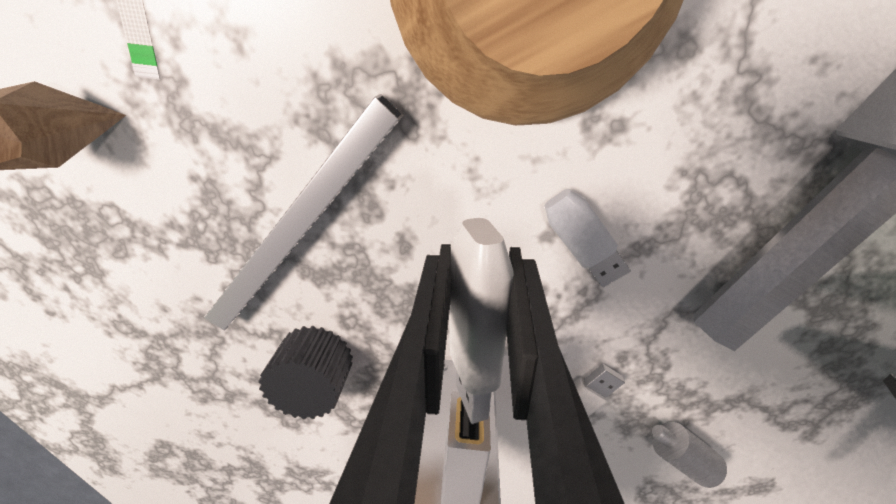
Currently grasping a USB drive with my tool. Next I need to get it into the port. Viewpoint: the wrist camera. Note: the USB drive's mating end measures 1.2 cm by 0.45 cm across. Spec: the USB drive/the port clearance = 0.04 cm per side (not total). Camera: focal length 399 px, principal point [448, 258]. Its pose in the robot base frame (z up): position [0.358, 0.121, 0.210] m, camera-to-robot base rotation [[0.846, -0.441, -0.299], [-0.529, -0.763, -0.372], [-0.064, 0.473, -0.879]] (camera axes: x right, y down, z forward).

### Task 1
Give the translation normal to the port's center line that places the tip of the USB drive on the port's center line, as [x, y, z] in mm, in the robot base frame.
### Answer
[0.5, -0.3, -3.8]
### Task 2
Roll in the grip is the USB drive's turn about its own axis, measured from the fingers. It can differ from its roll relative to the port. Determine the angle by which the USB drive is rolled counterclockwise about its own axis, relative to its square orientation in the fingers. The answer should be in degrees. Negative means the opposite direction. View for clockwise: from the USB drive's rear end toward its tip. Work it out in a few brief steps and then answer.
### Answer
Across its tip, its midline runs from [463, 403] to [480, 399]
Square in the fingers, that would run from [462, 400] to [480, 402]
So it's rolled about 21° counterclockwise
Answer: 21
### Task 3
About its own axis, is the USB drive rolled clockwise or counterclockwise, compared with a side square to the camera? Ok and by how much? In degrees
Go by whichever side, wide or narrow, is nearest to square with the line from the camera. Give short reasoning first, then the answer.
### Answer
Across its tip, its midline runs from [463, 403] to [480, 399]
Square to the camera, that would run from [462, 400] to [480, 402]
So it's rolled about 23° counterclockwise
Answer: counterclockwise, 23°
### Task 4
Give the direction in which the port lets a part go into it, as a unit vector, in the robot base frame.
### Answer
[-0.60, -0.80, 0.00]
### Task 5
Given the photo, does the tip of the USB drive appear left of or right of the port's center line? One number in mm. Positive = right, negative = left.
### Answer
-0.2
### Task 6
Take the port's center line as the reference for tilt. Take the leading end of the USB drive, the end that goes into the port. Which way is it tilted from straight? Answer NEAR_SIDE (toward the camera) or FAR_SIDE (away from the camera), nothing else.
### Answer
FAR_SIDE
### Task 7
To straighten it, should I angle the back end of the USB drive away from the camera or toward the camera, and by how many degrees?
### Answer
Away from the camera, 5 degrees
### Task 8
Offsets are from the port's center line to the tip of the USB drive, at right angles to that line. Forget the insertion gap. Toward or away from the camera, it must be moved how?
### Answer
Away from the camera
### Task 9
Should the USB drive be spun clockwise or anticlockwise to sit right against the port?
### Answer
clockwise
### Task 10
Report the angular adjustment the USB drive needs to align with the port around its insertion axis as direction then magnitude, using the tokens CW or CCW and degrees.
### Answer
CW 21
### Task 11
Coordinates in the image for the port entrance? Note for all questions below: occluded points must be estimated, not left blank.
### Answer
[469, 418]
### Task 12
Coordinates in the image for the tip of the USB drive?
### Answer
[471, 401]
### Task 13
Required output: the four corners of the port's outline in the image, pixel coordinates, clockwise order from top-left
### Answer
[460, 399], [479, 401], [479, 440], [458, 438]
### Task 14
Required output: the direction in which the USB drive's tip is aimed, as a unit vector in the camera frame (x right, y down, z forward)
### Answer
[-0.01, 0.84, 0.54]
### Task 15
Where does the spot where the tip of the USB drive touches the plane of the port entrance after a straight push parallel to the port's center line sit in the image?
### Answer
[467, 430]
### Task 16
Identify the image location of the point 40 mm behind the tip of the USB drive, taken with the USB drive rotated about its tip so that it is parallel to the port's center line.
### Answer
[493, 259]
